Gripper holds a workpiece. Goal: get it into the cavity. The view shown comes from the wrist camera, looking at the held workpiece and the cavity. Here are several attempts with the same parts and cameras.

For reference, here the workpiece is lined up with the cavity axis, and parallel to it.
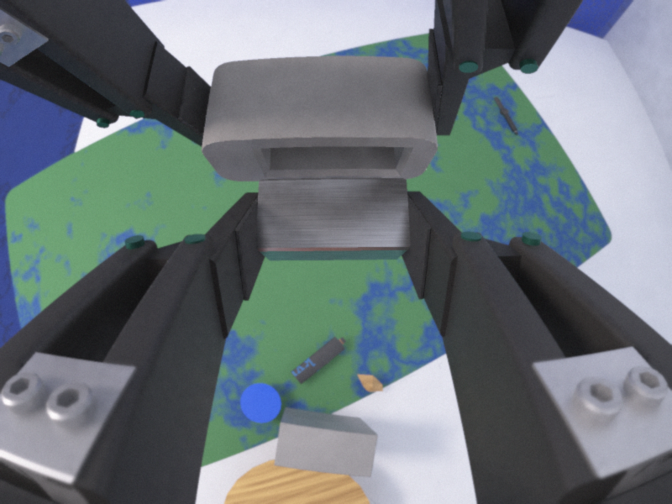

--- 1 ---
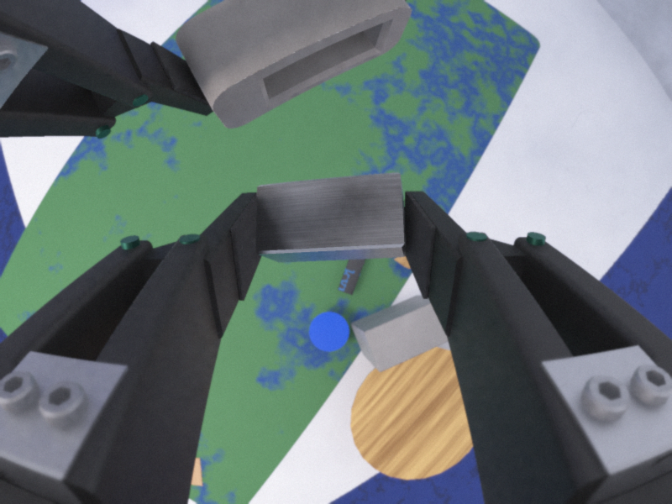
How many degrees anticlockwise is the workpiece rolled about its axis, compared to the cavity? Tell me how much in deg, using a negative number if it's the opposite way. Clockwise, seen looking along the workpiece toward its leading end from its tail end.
13

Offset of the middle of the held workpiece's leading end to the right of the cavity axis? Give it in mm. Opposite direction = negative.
-20.6

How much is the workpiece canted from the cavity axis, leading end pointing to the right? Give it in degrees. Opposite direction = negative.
27

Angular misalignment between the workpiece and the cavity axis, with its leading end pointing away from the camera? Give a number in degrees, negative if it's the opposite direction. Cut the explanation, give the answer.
19

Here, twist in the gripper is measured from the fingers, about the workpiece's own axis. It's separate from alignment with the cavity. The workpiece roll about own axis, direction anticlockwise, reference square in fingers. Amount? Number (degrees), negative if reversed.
13

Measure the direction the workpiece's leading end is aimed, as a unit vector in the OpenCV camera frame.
[-0.01, -0.98, 0.17]
